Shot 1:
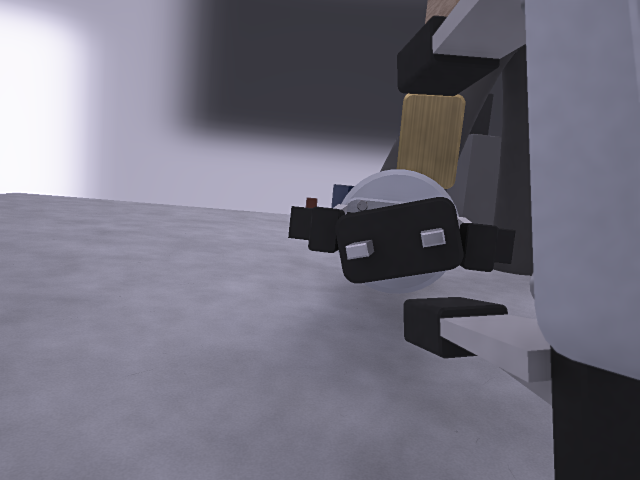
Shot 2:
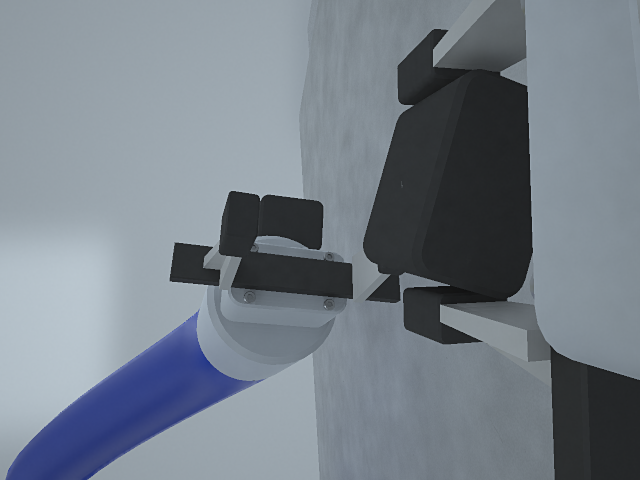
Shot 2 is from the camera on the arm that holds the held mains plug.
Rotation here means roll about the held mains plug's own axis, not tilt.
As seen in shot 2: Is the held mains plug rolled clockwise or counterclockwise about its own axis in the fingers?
clockwise

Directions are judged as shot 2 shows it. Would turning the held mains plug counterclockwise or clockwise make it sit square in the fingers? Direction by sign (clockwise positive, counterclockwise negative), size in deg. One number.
-16.6

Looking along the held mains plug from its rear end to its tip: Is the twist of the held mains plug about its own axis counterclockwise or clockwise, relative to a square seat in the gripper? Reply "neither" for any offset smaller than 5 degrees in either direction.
clockwise
